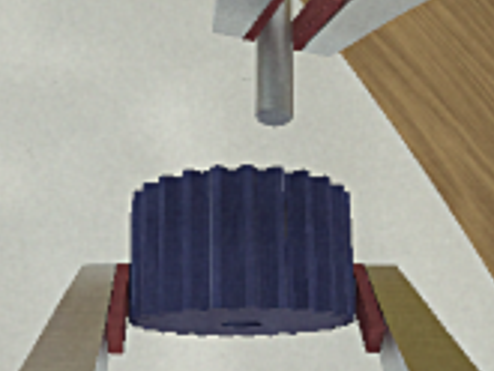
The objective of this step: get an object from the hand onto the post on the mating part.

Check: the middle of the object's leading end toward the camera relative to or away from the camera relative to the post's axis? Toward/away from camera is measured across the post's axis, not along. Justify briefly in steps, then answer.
Leading end at (240, 202), post at (274, 119)
Gap along the axis ≈ 10.3 mm
Pushed straight on, it lands at (242, 137)
Its miss has a component of 18.4 px away from the camera
Scale that way ≈ 2.81 px/mm
Offset = 18.4 / 2.81 = 6.5 mm
Answer: away

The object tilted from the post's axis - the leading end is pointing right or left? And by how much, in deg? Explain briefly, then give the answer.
Leading end at (240, 202)
10 mm back along its center line: (241, 268)
If it were straight, that would be at (238, 268)
The difference has a component of 2.7 px right
At about 6.98 px/mm, that's 2.7 / 6.98 = 0.4 mm
Its back end leans asin(0.4 / 10) = 2° that way, so its leading end points left
Answer: left, 2 degrees

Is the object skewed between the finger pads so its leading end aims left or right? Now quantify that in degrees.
0 degrees

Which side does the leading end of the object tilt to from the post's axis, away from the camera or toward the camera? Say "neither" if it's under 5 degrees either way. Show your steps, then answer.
If it were straight, the object would be seen about 71° from end-on
It's seen about 73° from end-on
Its back end leans 73 - 71 = 2° away from the camera, so its leading end points toward the camera
Answer: neither

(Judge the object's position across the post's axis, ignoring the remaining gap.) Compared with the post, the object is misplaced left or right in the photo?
Left

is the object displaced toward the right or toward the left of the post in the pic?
toward the left

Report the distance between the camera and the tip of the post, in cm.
10.0 cm

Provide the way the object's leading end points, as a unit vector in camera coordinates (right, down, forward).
[0.00, -0.98, 0.19]
